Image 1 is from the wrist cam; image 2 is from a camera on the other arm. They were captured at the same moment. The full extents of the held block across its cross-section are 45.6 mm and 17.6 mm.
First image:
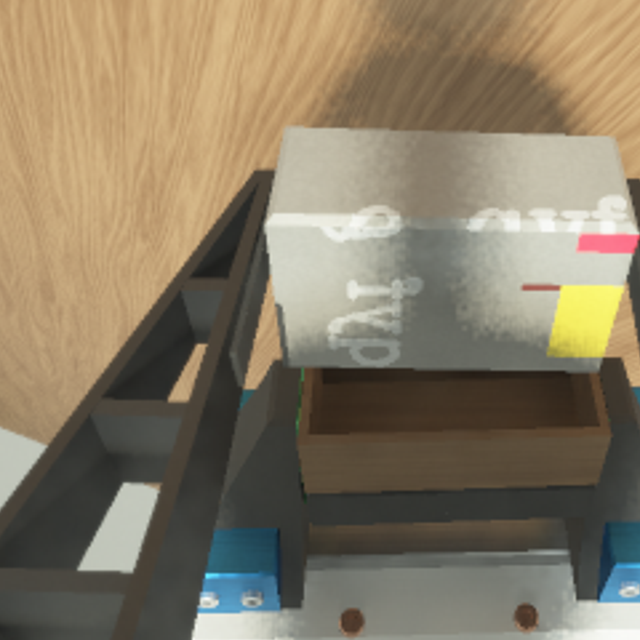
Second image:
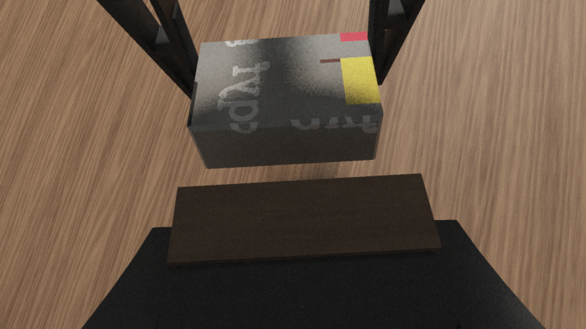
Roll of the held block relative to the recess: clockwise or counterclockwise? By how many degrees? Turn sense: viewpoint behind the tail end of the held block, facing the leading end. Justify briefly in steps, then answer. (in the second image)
Across its leading end, its midline runs from [200, 151] to [375, 141]
Matched to the recess, that would run from [199, 150] to [375, 143]
So it's rolled about 2° clockwise
Answer: Clockwise, 2°
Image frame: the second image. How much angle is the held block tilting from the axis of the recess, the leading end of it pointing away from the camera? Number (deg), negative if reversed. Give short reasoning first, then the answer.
Leading end at [287, 146]
30 mm back along its center line: [285, 64]
If it were straight, that would be at [283, 65]
The difference has a component of 0.5 px closer to the camera
At about 2.68 px/mm, that's 0.5 / 2.68 = 0.2 mm
Its tail end leans asin(0.2 / 30) = 0° that way
Answer: 0
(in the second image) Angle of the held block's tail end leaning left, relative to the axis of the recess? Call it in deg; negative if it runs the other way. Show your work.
Leading end at [287, 146]
30 mm back along its center line: [285, 64]
If it were straight, that would be at [283, 65]
The difference has a component of 2.4 px right
At about 3.43 px/mm, that's 2.4 / 3.43 = 0.7 mm
Its tail end leans asin(0.7 / 30) = 1° that way, so its leading end points left
Answer: -1
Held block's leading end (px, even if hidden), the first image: [441, 321]
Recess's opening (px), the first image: [452, 379]
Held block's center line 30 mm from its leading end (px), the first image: [452, 184]
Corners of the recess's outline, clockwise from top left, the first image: [316, 335], [581, 329], [600, 426], [308, 435]
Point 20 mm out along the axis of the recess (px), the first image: [456, 305]
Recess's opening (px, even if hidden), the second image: [300, 205]
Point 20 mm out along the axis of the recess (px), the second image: [295, 136]
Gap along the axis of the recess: 16.6 mm
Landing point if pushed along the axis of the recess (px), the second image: [289, 205]
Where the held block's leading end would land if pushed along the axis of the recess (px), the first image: [438, 382]
